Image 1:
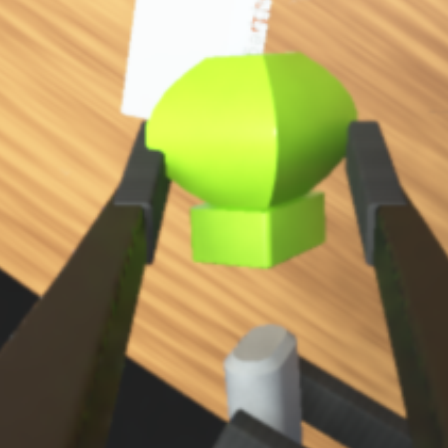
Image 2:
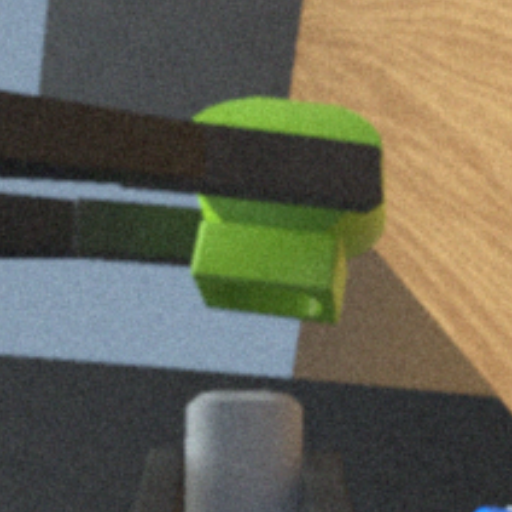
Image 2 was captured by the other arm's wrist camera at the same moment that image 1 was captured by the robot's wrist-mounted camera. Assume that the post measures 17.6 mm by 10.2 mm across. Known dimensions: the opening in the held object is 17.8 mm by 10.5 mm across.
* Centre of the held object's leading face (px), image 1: [261, 252]
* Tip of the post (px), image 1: [260, 342]
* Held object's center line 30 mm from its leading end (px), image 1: [255, 74]
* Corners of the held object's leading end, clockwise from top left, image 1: [189, 262], [254, 236], [328, 242], [269, 269]
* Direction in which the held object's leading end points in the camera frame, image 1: [0.04, 1.00, 0.09]
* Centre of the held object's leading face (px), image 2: [265, 300]
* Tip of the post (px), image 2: [244, 397]
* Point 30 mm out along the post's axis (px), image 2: [246, 215]
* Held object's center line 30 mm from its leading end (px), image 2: [298, 134]
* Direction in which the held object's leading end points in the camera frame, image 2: [-0.19, 0.96, -0.23]
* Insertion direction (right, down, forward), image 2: [-0.01, 0.98, -0.20]
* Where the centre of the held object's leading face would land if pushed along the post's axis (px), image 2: [265, 397]
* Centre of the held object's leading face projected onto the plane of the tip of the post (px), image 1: [267, 334]
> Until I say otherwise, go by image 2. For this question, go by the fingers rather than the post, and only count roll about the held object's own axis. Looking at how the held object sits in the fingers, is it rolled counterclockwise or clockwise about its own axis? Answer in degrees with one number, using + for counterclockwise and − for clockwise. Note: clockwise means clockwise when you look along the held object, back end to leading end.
-28
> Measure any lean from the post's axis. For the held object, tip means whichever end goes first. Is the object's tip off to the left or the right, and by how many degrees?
The left, 10°
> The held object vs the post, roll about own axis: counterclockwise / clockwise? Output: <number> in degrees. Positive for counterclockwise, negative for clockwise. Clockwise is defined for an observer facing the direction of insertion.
-8
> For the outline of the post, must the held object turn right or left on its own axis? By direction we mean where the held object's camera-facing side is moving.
Right
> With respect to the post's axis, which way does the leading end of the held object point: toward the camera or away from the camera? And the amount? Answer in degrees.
Toward, 2°
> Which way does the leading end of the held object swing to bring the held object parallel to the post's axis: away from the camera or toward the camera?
Away
